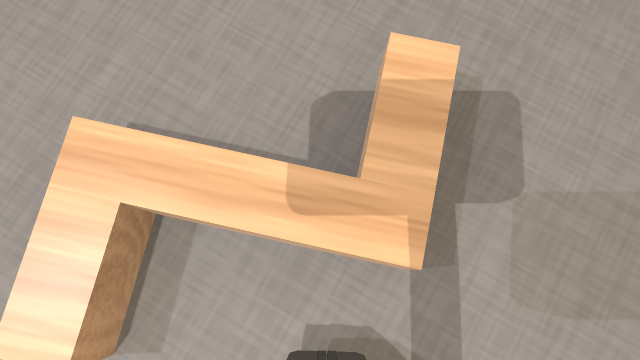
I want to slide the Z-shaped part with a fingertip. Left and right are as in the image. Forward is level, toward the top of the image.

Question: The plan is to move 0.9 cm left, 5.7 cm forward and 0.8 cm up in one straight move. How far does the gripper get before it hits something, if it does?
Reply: About 2.7 cm

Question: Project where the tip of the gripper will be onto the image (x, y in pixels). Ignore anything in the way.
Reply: [292, 143]

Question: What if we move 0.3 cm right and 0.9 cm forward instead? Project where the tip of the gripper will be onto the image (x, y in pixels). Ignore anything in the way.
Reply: [338, 322]

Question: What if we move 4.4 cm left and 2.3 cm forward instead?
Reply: [167, 270]
